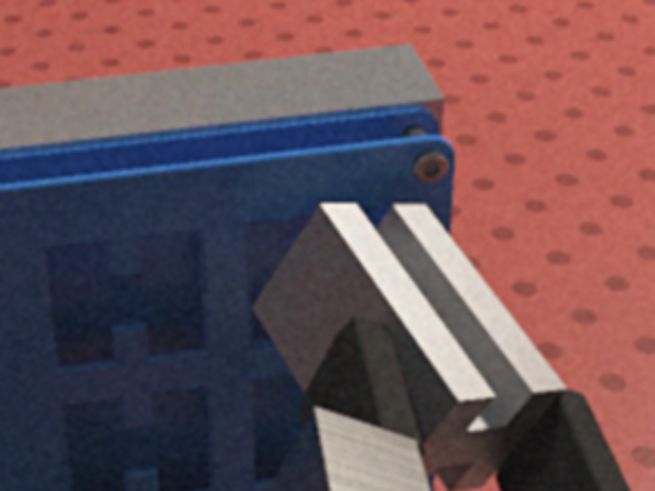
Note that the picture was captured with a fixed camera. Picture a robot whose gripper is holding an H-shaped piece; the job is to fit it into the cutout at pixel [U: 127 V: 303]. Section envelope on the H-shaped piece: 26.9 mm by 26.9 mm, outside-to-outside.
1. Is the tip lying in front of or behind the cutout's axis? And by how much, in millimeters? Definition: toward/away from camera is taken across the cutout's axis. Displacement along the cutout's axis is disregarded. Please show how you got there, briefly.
Tip at (339, 256), cutout at (127, 303)
Gap along the axis ≈ 9.6 mm
Pushed straight in, it lands at (327, 226)
Its miss has a component of 18.9 px toward the viewer
Scale that way ≈ 4.08 px/mm
Offset = 18.9 / 4.08 = 4.6 mm
So: 4.6 mm in front

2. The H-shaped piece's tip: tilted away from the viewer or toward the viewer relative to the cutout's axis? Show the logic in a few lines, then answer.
Tip at (339, 256)
30 mm back along its center line: (425, 380)
If it were straight, that would be at (382, 361)
The difference has a component of 40.2 px away from the viewer
At about 4.31 px/mm, that's 40.2 / 4.31 = 9.3 mm
Its tail end leans asin(9.3 / 30) = 18° that way, so its tip points toward the viewer
So: toward

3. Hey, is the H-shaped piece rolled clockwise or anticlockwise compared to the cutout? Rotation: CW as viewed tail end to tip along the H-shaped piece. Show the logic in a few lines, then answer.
Across its tip, its midline runs from (305, 305) to (374, 204)
Matched to the cutout, that would run from (331, 299) to (347, 209)
So it's rolled about 26° clockwise
So: clockwise

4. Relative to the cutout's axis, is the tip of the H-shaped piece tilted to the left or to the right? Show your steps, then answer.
Tip at (339, 256)
30 mm back along its center line: (425, 380)
If it were straight, that would be at (382, 361)
The difference has a component of 40.4 px to the right
At about 5.83 px/mm, that's 40.4 / 5.83 = 6.9 mm
Its tail end leans asin(6.9 / 30) = 13° that way, so its tip points to the left
So: left
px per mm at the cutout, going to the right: 5.1
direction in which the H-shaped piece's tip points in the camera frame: [-0.43, -0.64, 0.63]
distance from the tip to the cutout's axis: 41.6 mm
